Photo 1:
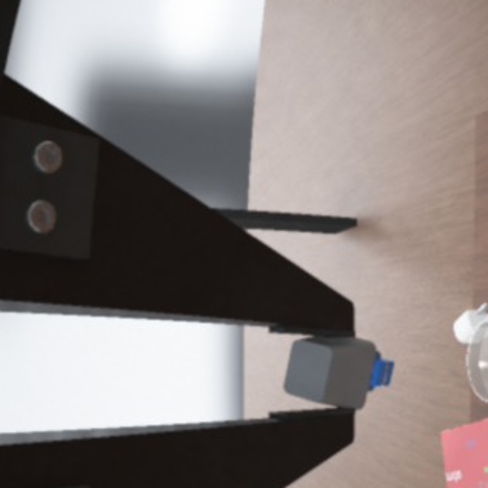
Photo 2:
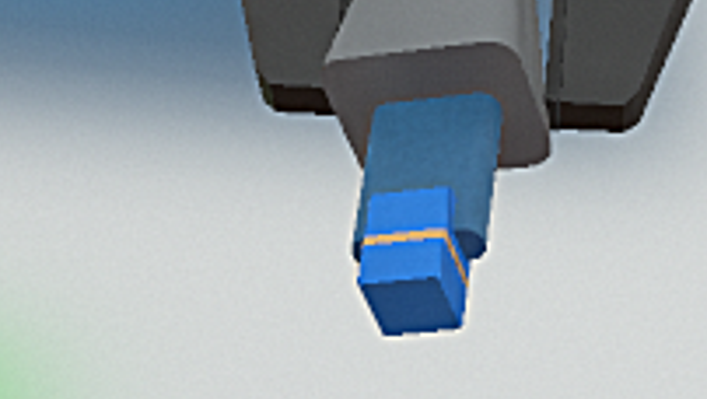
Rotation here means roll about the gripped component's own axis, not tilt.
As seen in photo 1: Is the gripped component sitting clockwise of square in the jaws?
Yes
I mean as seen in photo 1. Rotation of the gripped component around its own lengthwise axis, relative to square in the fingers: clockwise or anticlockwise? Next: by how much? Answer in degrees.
14° clockwise
